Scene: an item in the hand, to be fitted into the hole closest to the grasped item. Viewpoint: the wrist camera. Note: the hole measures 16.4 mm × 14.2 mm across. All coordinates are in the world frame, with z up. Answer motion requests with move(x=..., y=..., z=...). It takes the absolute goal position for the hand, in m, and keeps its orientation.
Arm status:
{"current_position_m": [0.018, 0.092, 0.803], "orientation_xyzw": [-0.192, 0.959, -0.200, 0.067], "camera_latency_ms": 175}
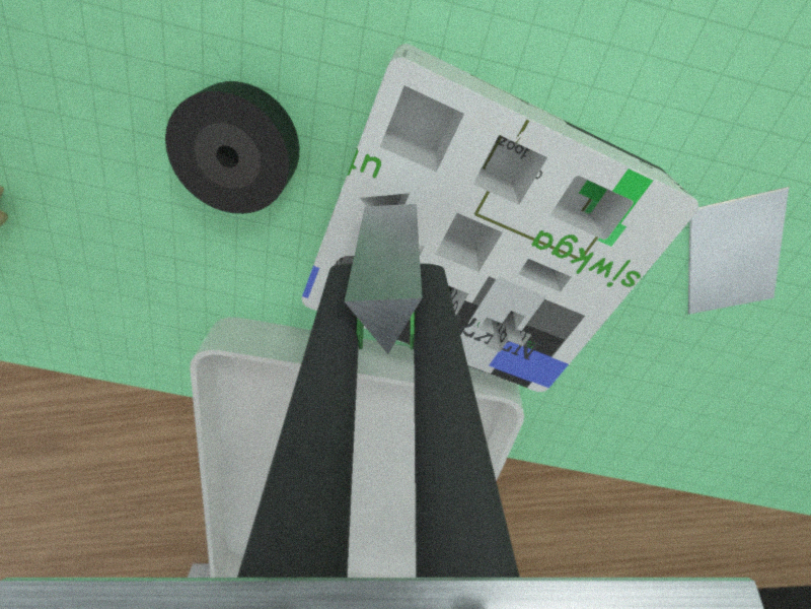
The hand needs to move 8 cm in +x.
move(x=0.098, y=0.092, z=0.803)
